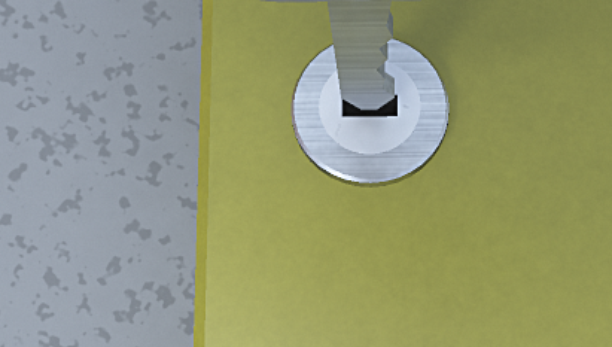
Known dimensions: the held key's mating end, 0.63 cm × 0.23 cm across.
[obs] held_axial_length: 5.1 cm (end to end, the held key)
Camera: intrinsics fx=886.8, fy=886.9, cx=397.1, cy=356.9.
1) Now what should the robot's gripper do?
It's lined up and straight, so guide it straight in.
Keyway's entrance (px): (369, 106)
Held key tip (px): (369, 100)
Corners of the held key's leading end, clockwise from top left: (361, 91), (377, 90), (377, 109), (361, 109)
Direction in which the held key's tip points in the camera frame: [0.00, 0.17, 0.98]
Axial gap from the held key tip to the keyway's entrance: 1.8 mm
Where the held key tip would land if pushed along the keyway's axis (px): (369, 106)
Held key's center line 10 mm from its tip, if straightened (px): (366, 57)
